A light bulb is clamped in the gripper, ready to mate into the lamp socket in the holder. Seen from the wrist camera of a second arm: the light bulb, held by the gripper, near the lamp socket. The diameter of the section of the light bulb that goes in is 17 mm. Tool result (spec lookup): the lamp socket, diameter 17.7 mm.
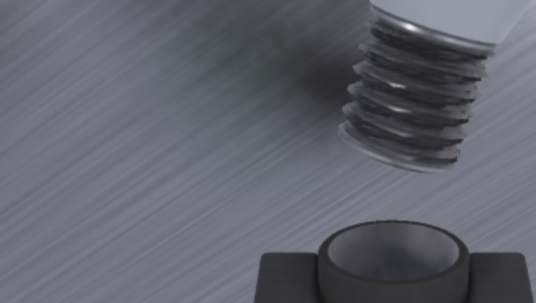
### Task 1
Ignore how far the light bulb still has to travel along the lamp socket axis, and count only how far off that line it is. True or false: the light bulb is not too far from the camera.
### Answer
False
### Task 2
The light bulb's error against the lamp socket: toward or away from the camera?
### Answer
Away
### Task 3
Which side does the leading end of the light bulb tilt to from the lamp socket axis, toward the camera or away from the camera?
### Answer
Toward
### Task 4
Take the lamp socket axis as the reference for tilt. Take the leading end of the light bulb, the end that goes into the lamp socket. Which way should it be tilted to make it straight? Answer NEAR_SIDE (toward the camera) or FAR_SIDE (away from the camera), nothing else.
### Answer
FAR_SIDE
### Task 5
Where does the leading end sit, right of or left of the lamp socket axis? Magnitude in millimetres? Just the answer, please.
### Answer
Right, 0.2 mm
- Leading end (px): [396, 150]
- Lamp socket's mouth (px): [393, 249]
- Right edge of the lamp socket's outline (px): [459, 250]
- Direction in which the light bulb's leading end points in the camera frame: [-0.28, 0.85, 0.45]
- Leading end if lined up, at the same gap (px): [394, 165]
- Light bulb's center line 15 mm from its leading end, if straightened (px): [397, 33]
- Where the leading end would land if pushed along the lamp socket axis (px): [395, 232]
